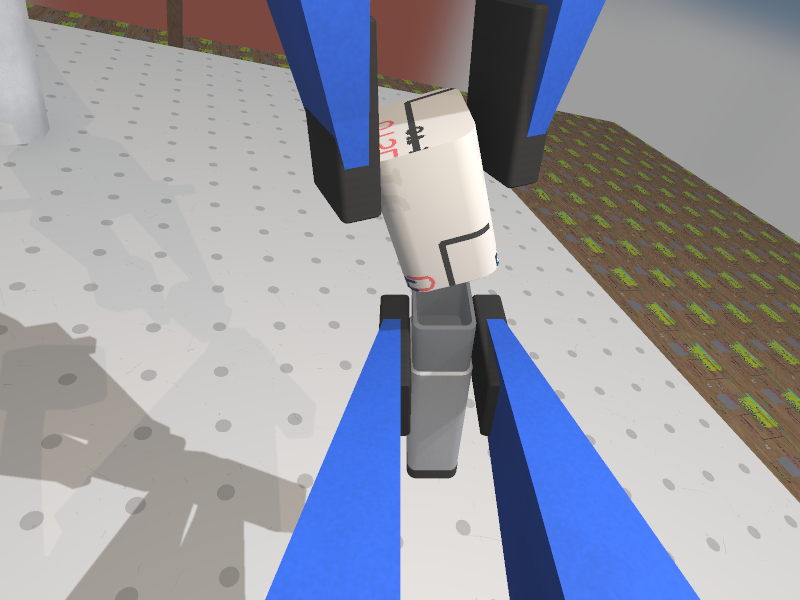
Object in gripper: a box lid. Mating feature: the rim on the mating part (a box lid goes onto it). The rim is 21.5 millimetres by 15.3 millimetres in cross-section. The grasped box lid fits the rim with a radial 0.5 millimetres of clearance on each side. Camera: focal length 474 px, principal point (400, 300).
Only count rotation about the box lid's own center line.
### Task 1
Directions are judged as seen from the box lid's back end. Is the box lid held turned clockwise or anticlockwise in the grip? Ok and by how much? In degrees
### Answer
22° clockwise
